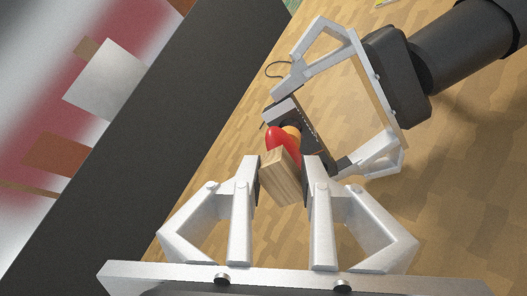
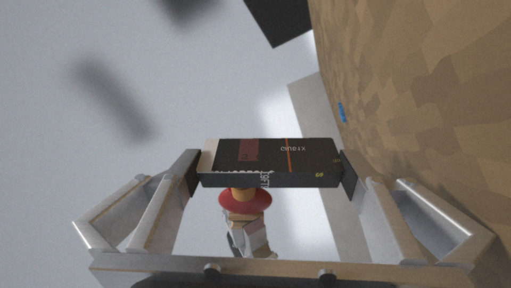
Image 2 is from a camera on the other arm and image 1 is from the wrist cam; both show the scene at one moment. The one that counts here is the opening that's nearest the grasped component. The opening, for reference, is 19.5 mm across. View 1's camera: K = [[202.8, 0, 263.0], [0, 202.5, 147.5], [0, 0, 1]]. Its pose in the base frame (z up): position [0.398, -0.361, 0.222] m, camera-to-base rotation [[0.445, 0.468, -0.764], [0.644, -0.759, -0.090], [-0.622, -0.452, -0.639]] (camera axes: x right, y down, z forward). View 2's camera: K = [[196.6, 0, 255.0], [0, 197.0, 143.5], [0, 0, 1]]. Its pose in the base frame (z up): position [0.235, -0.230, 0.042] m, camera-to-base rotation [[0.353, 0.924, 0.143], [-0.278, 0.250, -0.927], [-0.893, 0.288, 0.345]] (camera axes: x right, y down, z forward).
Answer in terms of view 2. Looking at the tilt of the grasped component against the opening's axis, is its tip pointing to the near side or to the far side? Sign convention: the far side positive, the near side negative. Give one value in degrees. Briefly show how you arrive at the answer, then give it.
Tip at (242, 179)
50 mm back along its center line: (247, 213)
If it were straight, that would be at (247, 214)
The difference has a component of 0.4 px to the far side
At about 1.03 px/mm, that's 0.4 / 1.03 = 0.4 mm
Its rear end leans asin(0.4 / 50) = 0° that way
Final answer: 0
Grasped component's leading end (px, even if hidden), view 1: (289, 135)
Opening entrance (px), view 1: (290, 129)
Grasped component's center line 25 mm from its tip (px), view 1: (286, 152)
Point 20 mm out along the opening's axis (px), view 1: (288, 141)
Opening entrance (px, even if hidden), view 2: (240, 170)
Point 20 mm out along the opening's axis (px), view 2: (243, 187)
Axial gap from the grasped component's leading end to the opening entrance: 11.0 mm
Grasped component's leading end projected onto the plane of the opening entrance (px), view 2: (241, 170)
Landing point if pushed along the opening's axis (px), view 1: (290, 129)
